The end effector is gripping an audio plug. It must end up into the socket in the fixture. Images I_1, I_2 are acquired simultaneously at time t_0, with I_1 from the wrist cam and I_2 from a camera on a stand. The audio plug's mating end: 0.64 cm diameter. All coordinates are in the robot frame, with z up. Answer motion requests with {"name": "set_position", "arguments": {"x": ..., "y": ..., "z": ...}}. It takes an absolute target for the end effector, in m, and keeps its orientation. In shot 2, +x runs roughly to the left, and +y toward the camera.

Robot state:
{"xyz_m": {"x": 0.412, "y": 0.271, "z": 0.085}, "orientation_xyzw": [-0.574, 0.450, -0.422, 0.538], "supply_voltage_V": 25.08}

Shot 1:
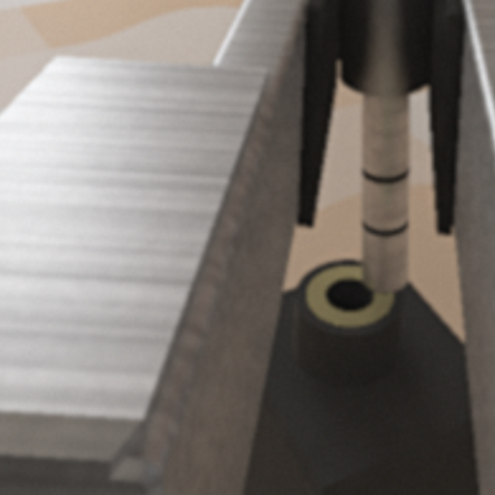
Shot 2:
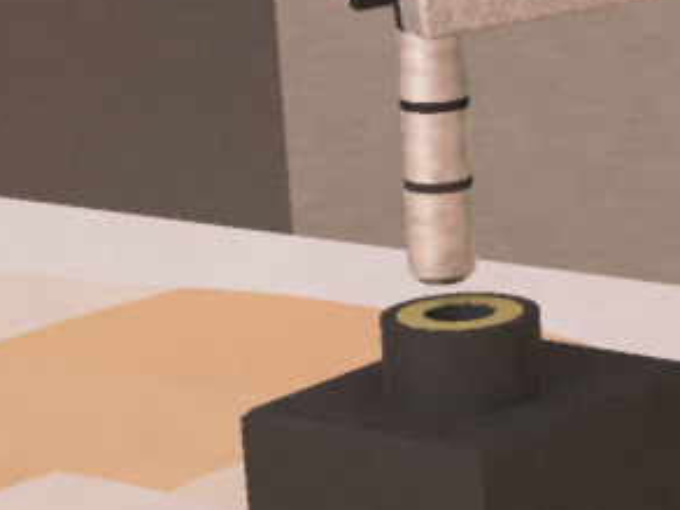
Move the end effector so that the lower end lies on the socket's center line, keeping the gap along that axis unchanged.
{"name": "set_position", "arguments": {"x": 0.411, "y": 0.276, "z": 0.085}}

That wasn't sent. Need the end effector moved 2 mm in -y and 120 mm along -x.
{"name": "set_position", "arguments": {"x": 0.292, "y": 0.269, "z": 0.085}}
